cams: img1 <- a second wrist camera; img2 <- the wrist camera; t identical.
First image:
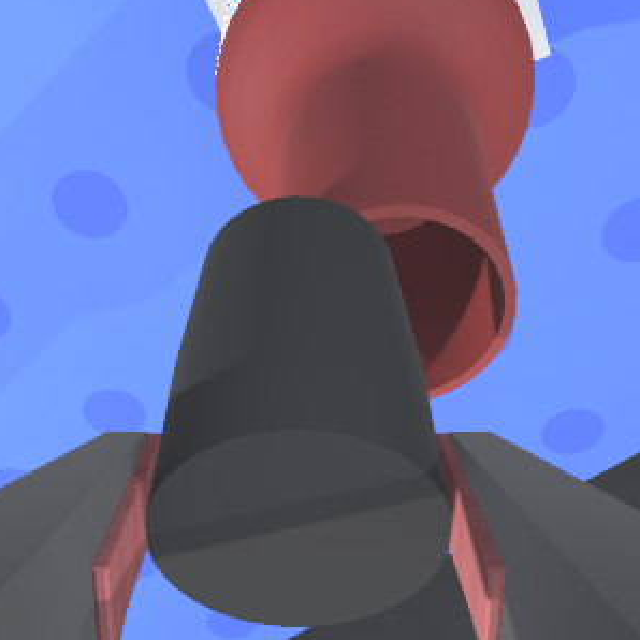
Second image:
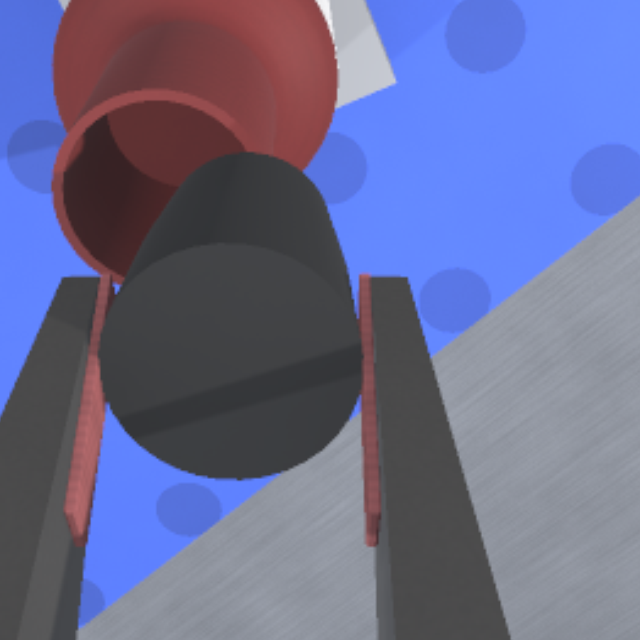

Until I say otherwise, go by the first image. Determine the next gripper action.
Move the held stopper 12.3 mm right and 6.3 mm away from the camera. Then slide it straight in.
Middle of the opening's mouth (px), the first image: (394, 314)
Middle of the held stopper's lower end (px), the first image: (298, 281)
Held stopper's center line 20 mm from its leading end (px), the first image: (298, 385)
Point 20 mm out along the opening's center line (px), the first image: (404, 414)
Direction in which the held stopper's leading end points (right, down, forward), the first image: [0.00, -0.74, 0.68]
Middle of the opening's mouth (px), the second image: (161, 196)
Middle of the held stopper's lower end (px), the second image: (249, 232)
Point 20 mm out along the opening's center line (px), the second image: (145, 251)
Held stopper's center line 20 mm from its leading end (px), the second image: (241, 286)
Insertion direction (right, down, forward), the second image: [-0.01, -0.45, 0.89]
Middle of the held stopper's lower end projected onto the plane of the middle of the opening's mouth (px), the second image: (249, 230)
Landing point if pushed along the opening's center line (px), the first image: (298, 278)
